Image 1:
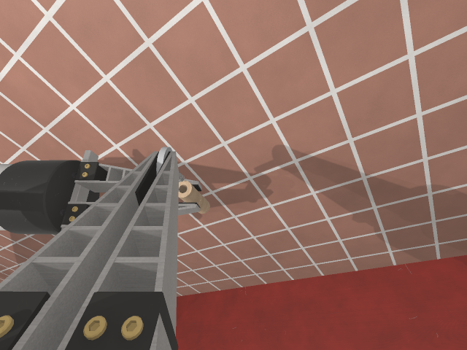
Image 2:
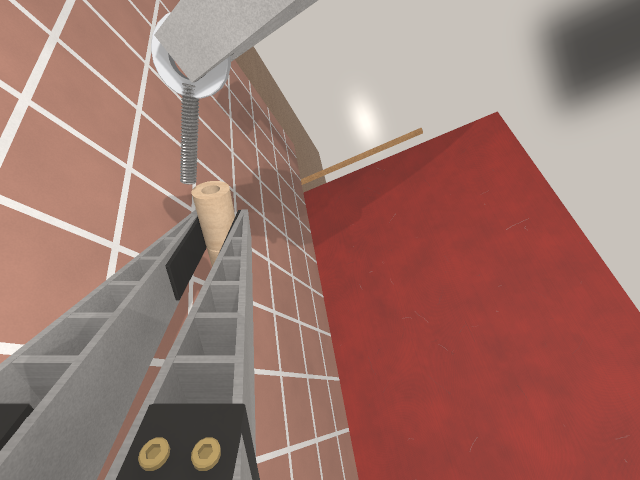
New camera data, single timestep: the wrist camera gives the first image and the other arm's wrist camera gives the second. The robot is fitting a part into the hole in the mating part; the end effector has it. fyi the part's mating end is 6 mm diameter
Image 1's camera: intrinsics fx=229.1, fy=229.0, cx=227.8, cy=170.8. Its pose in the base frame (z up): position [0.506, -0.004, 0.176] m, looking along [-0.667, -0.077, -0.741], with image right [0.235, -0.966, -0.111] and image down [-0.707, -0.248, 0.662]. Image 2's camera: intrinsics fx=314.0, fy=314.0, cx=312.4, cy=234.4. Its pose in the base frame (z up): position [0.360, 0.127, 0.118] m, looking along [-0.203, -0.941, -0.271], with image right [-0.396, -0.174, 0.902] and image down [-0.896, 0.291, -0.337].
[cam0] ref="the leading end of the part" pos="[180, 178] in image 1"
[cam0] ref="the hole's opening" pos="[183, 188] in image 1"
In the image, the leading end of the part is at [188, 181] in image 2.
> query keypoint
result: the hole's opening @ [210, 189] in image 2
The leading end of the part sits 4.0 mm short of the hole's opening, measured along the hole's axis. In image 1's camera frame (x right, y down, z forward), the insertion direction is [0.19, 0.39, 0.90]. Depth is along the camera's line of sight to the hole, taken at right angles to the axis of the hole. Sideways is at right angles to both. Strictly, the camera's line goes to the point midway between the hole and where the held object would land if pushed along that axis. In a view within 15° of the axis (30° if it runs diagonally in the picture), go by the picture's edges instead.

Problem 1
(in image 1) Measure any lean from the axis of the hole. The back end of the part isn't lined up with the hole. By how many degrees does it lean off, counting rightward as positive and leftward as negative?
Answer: +9.8°
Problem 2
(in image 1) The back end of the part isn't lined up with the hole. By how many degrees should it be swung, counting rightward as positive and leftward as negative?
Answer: -9.8°
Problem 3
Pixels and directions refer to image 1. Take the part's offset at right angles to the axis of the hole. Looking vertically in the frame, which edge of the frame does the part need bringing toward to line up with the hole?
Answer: The bottom edge
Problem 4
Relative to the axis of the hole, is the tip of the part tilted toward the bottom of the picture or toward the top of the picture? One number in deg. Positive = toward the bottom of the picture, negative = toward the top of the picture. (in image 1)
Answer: -12.3
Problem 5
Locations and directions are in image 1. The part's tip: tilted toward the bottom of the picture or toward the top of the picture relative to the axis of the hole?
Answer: up
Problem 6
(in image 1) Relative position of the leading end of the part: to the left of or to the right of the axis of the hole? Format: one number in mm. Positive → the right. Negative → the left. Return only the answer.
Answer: -1
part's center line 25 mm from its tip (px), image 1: [173, 172]
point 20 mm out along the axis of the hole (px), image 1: [172, 179]
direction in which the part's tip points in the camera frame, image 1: [0.01, 0.20, 0.98]
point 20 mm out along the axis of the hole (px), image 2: [198, 139]
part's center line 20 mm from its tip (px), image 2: [189, 128]
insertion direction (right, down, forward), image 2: [0.01, 0.79, 0.61]
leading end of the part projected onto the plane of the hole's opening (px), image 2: [190, 191]
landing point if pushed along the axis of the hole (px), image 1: [182, 180]
